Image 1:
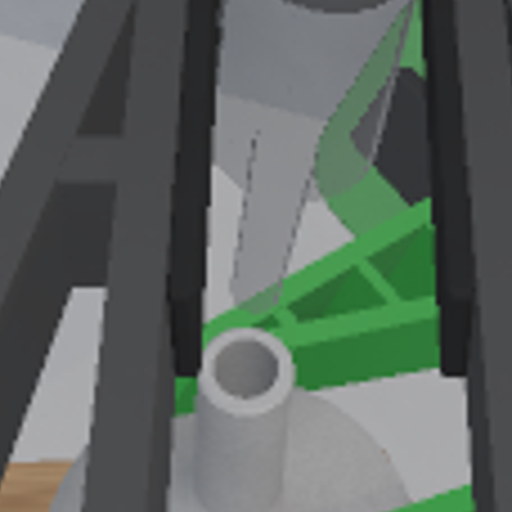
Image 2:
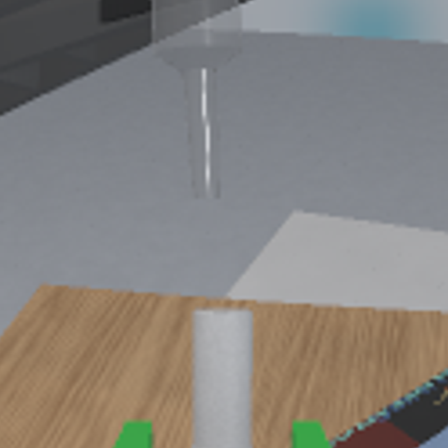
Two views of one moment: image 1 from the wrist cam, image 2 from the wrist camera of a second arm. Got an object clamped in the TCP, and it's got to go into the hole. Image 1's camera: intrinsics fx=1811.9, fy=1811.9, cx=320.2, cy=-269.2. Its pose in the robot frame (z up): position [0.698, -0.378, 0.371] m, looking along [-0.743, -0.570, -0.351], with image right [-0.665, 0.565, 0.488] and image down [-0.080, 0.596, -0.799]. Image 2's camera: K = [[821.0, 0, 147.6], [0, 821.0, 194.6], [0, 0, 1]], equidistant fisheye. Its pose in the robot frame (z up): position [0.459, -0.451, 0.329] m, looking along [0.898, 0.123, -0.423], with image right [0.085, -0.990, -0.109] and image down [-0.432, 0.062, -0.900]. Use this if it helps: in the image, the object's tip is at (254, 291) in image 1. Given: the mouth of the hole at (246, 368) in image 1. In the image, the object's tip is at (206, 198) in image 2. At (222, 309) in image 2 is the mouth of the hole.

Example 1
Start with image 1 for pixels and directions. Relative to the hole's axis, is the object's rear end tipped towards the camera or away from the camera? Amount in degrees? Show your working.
If it were straight, the object would be seen about 33° from end-on
It's seen about 33° from end-on
Its rear end leans 33 - 33 = 0°
Answer: 0°

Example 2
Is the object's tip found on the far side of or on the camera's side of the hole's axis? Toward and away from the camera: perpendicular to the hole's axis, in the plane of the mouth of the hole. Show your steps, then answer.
Image 1: tip at (254, 291), hole at (246, 368)
Image 2: tip at (206, 198), hole at (222, 309)
Let g be the gap along the axis, d the offset away from image 1's camera, and s the offset to the right in image 1
s ≈ 0.3 mm
In image 1 it looks 6.5 mm out along the axis: 0.51 g + 0.86 d = 6.5
In image 2 it looks 17.9 mm out along the axis: 1.0 g - 0.04 d - 0.05 s = 17.9
Solving: g = 17.8 mm, d = -3.0 mm
Answer: camera's side

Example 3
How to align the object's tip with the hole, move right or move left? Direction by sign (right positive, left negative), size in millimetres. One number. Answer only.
-0.3

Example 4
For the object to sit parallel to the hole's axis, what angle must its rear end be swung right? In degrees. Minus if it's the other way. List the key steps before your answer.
Tip at (254, 291)
30 mm back along its center line: (300, 77)
If it were straight, that would be at (270, 76)
The difference has a component of 29.4 px right
At about 12.74 px/mm, that's 29.4 / 12.74 = 2.3 mm
Its rear end leans asin(2.3 / 30) = 4° that way, so its tip points left
Answer: -4
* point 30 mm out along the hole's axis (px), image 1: (259, 181)
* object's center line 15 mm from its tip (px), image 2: (201, 106)
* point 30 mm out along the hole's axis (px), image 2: (221, 122)
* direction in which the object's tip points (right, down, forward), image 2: [0.05, 1.00, -0.01]
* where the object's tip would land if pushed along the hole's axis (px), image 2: (206, 309)
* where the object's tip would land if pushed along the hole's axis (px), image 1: (247, 397)

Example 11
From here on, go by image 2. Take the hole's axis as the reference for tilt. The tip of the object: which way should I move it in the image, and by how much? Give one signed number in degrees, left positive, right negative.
3°
